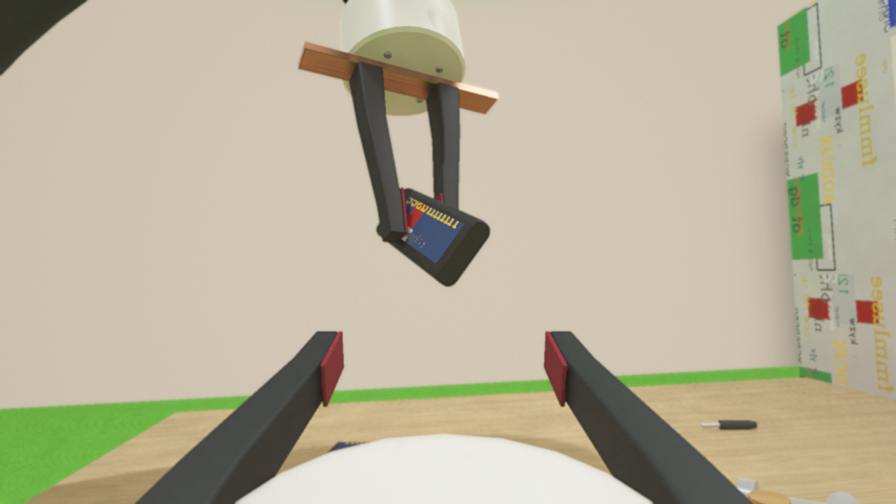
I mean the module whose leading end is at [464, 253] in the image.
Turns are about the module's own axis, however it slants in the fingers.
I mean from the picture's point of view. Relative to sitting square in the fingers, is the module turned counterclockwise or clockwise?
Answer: clockwise
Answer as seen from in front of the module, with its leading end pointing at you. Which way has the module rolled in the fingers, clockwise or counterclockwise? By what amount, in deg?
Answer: 28° clockwise
